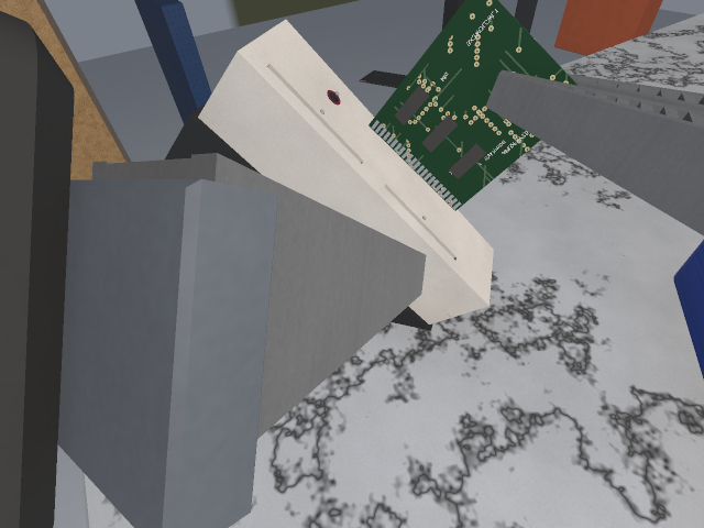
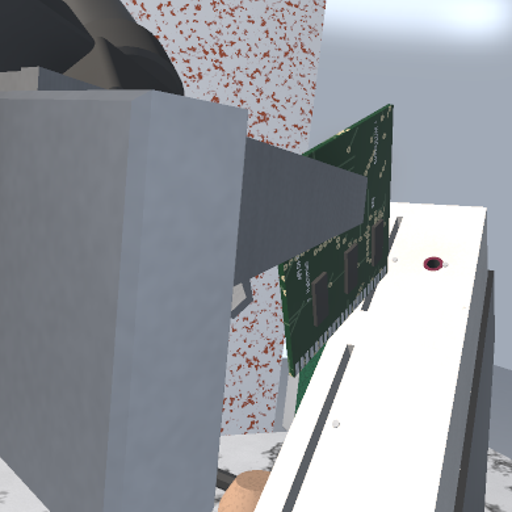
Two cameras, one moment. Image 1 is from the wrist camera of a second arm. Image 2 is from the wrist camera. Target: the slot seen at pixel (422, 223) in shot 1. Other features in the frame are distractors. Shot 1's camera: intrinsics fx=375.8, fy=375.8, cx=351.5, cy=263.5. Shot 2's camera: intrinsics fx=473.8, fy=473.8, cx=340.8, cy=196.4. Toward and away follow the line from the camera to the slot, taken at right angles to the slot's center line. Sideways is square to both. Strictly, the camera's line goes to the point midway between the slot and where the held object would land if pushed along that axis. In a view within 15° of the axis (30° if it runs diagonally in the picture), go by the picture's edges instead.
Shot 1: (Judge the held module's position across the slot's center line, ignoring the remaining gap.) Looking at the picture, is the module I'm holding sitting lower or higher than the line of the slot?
higher

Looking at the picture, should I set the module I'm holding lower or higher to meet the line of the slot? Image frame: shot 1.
lower

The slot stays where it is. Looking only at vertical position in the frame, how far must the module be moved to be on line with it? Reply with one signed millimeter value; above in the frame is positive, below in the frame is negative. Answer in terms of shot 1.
-21.4 mm

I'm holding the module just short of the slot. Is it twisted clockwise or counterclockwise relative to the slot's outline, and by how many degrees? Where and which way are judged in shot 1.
Clockwise, 13 degrees.

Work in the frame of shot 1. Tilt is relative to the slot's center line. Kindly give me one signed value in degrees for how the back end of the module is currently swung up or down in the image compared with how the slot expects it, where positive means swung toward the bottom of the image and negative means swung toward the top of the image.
-11°

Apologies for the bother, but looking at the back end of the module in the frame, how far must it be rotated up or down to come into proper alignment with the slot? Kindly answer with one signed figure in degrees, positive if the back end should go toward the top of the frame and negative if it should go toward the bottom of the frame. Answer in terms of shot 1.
-11°

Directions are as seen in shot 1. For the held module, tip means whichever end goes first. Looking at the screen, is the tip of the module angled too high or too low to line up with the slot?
Too low

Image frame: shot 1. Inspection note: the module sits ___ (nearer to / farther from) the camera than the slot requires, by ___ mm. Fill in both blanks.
Nearer to, 8.0 mm
